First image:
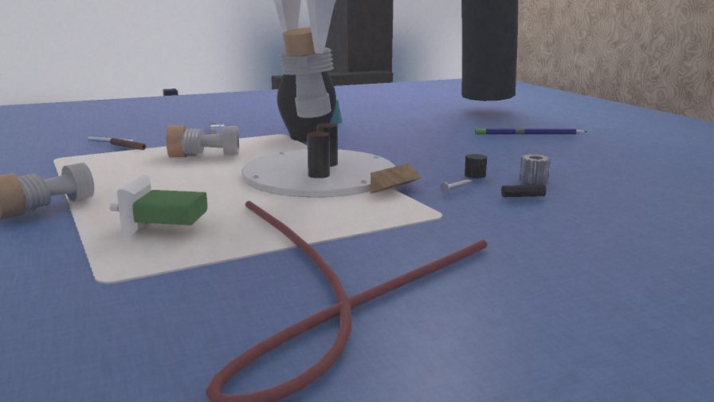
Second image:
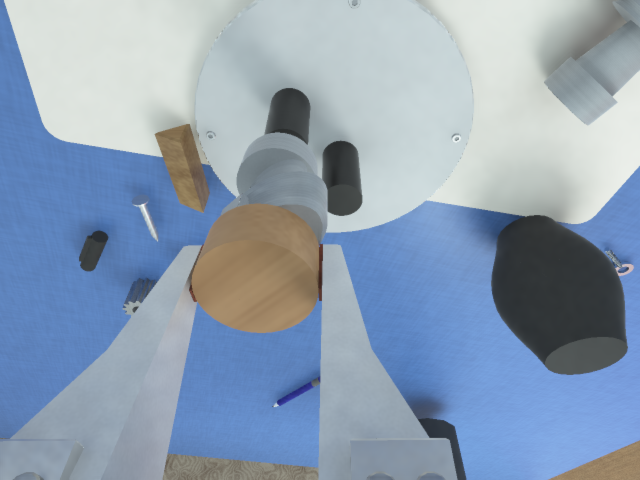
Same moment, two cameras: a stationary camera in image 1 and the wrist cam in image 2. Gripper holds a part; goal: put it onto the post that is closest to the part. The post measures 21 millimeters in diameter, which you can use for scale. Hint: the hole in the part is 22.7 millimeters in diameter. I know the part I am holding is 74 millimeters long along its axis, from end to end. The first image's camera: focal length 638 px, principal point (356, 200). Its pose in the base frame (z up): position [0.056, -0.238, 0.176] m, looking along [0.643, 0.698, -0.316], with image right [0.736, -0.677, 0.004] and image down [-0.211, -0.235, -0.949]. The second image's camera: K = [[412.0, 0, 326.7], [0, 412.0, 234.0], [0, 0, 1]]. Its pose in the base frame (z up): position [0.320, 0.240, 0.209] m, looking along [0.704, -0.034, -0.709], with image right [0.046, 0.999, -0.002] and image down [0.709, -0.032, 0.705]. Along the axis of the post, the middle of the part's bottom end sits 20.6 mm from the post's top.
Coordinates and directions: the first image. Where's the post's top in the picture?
(318, 134)
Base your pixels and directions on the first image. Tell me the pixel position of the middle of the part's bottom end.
(314, 112)
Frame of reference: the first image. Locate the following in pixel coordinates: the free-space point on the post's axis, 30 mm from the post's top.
(317, 101)
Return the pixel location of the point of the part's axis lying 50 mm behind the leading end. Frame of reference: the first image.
(306, 58)
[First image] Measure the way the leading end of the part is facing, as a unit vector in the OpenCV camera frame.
[0.12, 0.91, 0.41]
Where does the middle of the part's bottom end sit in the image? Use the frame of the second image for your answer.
(280, 167)
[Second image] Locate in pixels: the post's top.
(284, 149)
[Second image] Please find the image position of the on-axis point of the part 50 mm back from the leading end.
(266, 238)
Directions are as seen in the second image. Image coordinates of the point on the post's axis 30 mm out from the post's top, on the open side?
(279, 190)
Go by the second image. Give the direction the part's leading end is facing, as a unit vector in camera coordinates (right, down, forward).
[0.00, -0.58, 0.81]
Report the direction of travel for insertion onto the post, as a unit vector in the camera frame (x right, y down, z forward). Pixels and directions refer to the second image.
[0.00, -0.70, 0.71]
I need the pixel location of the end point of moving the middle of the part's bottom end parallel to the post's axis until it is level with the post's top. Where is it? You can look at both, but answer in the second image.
(284, 141)
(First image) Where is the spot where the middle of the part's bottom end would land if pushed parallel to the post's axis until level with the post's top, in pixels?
(314, 134)
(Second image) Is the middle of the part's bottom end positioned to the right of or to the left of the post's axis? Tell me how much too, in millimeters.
Left, 0.9 mm
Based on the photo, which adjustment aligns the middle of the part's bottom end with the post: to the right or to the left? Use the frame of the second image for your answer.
Right
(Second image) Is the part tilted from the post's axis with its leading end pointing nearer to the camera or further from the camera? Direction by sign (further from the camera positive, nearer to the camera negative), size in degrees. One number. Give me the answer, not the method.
9
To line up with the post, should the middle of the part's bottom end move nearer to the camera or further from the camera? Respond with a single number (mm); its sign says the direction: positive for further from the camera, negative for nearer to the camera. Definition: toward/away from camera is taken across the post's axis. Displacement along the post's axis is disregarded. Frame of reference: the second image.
4.1
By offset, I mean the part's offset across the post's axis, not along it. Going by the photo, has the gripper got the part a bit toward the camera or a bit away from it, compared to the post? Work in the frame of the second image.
A bit toward the camera, 4.1 mm.
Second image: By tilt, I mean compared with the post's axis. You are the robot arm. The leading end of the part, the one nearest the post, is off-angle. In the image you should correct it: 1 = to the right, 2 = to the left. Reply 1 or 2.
2
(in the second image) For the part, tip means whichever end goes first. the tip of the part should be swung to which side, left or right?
left
